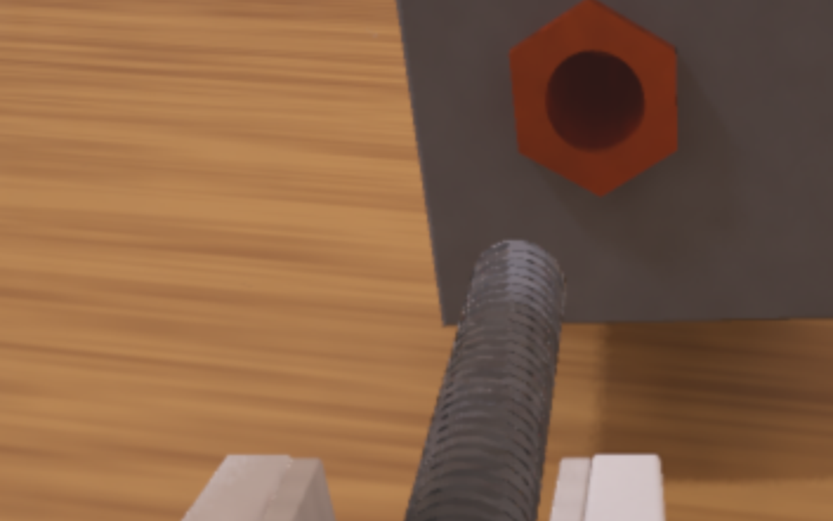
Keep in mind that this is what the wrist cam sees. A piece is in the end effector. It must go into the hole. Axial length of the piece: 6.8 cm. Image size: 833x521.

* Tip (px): (519, 283)
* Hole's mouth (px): (595, 103)
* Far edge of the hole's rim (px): (586, 152)
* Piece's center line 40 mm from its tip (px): (477, 491)
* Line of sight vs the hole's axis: 15°
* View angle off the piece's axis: 24°
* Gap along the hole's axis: 12.9 mm
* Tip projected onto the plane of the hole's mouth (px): (528, 238)

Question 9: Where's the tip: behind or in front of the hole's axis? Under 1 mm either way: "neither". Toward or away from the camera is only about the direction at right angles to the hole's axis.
Behind

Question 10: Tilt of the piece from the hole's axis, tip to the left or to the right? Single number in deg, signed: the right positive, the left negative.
0

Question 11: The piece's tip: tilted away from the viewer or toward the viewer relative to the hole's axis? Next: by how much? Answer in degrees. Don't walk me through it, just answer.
Toward, 1°

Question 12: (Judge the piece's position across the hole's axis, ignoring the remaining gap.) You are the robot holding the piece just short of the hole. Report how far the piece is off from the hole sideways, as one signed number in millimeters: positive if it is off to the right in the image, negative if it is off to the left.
-4.6 mm

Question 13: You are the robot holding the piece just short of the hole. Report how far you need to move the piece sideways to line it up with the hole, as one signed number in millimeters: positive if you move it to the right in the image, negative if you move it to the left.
+4.6 mm
